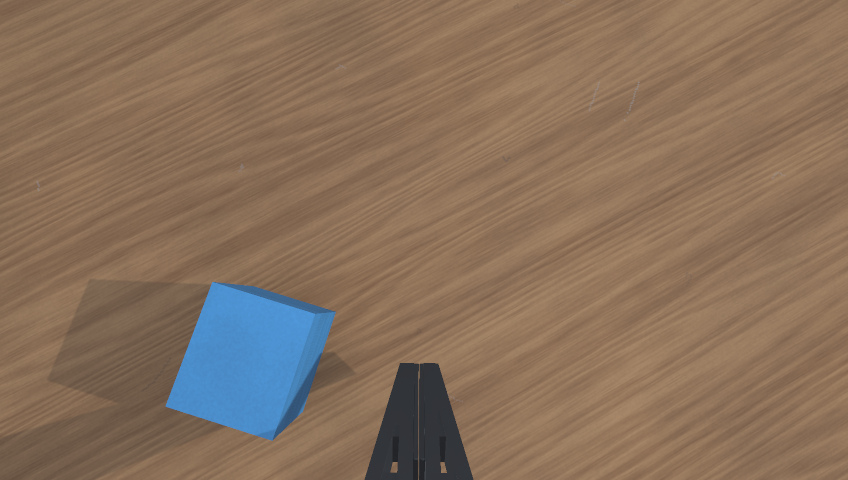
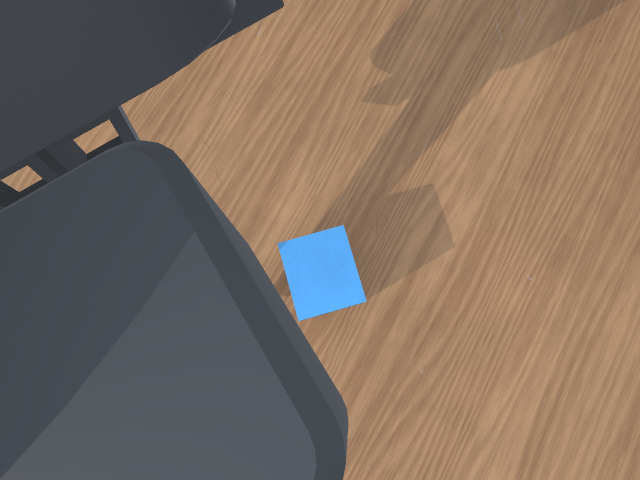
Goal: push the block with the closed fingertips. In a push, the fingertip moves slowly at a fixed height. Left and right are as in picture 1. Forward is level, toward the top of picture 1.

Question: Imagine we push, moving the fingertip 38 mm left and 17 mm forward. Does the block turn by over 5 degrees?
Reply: Yes.

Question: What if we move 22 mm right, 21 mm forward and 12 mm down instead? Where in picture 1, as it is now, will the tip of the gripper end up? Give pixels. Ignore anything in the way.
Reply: [488, 299]

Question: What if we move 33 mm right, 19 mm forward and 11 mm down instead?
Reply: [527, 302]

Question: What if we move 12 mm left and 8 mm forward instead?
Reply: [375, 345]

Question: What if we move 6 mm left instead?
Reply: [395, 374]
